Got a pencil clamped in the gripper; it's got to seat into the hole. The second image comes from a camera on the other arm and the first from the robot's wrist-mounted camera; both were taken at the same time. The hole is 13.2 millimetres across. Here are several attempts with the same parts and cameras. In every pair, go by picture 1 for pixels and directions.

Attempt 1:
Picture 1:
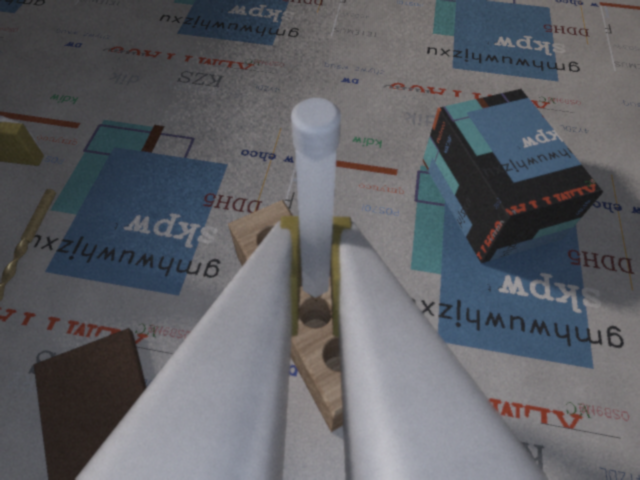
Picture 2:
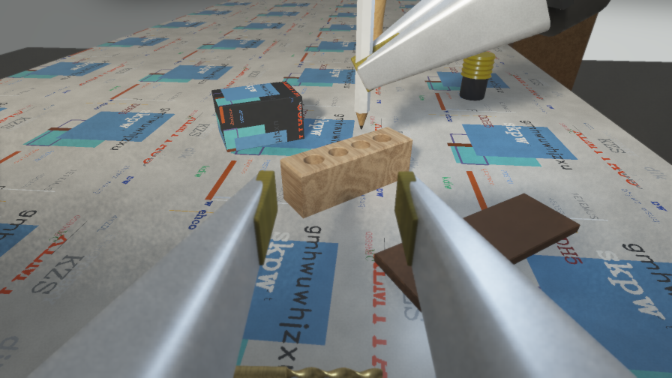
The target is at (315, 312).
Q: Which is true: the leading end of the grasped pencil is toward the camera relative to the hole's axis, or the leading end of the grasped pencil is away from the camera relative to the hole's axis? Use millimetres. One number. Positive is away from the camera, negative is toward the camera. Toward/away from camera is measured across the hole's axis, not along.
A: 0.0
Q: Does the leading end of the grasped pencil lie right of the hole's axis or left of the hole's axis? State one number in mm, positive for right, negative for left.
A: 0.0
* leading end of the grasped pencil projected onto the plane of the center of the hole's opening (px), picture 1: (315, 312)

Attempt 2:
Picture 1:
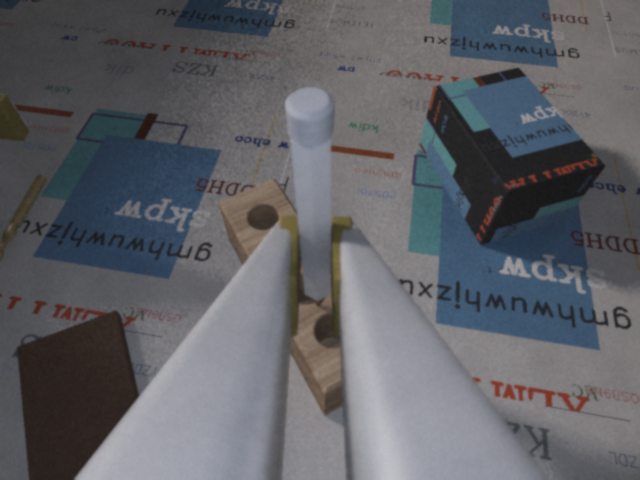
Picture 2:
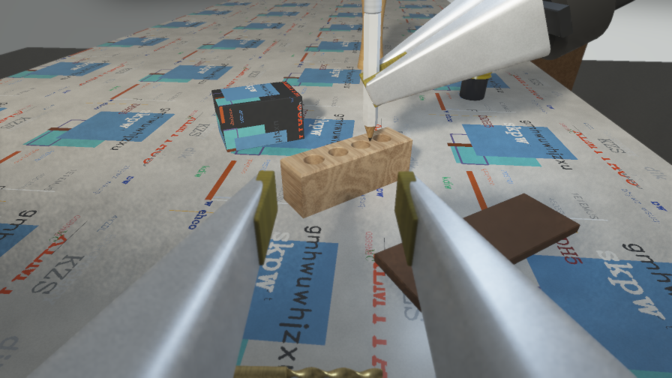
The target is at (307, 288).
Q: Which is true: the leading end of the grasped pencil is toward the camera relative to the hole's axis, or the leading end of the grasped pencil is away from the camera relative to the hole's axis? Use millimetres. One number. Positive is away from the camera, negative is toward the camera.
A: -7.4
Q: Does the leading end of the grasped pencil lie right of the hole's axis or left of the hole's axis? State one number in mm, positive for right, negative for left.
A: 4.0
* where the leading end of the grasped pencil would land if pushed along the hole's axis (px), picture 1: (318, 305)
